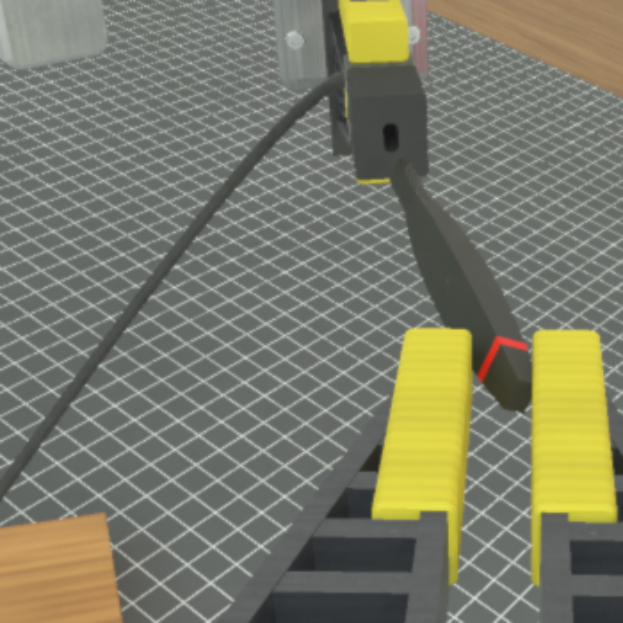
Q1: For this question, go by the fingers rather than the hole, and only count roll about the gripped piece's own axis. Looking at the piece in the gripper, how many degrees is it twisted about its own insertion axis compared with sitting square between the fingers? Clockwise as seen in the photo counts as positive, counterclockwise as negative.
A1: 25°
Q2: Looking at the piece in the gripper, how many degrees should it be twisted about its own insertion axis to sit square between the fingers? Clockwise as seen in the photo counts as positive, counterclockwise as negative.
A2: -25°
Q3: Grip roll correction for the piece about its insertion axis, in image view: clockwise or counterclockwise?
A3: counterclockwise
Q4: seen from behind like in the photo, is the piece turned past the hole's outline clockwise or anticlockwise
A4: clockwise
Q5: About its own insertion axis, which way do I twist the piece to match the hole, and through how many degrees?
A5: Counterclockwise, through 25 degrees.
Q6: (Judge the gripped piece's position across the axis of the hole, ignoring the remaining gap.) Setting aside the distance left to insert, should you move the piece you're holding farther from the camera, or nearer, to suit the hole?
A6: Nearer
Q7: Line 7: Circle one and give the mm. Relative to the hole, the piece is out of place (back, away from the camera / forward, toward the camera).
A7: Back, away from the camera, 1.3 mm
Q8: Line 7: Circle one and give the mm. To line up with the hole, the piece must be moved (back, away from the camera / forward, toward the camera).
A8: Forward, toward the camera, 1.3 mm
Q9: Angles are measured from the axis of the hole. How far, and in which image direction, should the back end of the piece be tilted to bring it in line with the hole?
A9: 6° to the left
